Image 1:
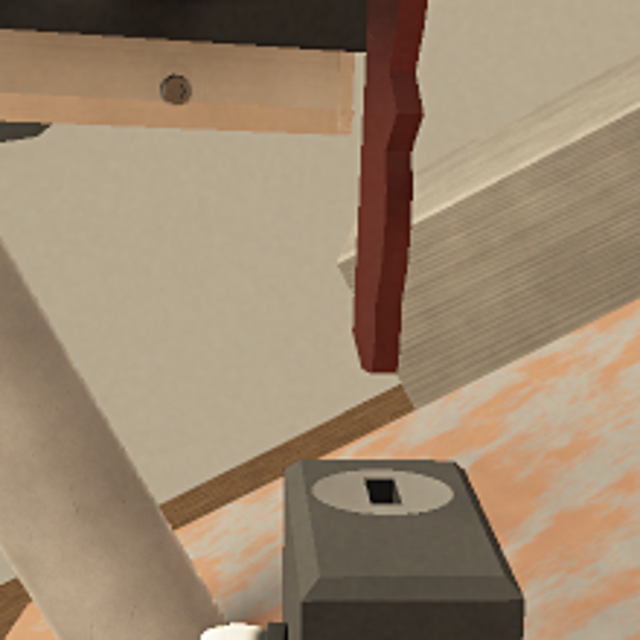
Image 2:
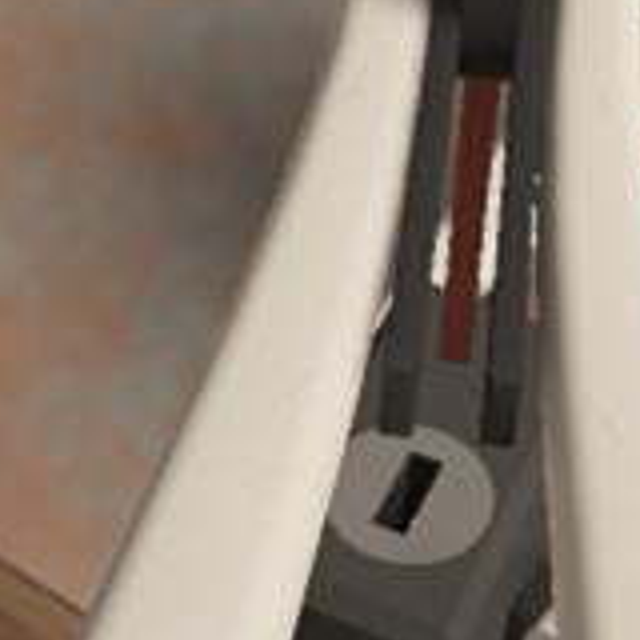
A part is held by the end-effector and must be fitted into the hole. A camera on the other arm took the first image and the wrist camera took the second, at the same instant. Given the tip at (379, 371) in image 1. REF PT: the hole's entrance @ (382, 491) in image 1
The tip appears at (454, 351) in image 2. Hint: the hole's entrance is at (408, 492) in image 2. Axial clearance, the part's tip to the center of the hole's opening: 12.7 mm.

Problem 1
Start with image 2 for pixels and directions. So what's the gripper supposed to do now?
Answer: Tilt the part's rear end 2.1° right and 2.8° farther from the camera, pivoting on its tip. Twist it 17.8° clockwise, as seen from its rear end. Shift the part 2.0 mm left and 2.9 mm closer to the camera. Then slide it straight in.
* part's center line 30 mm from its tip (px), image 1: (397, 33)
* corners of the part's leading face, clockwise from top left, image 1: (361, 369), (387, 368), (397, 373), (371, 374)
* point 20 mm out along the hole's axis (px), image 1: (390, 286)
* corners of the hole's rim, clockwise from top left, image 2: (410, 450), (444, 463), (405, 537), (370, 523)
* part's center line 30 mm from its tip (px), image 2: (485, 54)
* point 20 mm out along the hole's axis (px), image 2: (435, 304)
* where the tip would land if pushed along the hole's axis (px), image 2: (436, 467)
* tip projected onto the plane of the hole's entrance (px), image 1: (374, 503)
